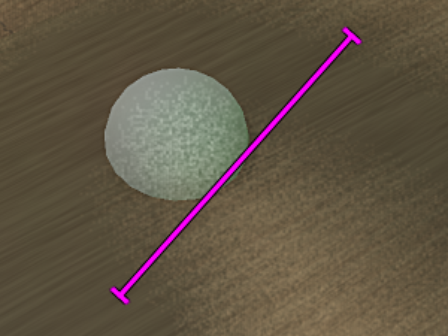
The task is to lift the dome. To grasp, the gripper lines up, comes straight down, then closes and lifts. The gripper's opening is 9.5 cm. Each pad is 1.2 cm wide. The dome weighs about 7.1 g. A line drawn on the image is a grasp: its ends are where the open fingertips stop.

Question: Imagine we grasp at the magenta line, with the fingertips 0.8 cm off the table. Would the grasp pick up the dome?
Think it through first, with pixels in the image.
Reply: Open fingertips: [119, 295] and [351, 35]
Way in: clear.
The fingers overlap it by 0.5 cm from their tips.
They only catch its edge, so the first finger pushes it aside.
Answer: No
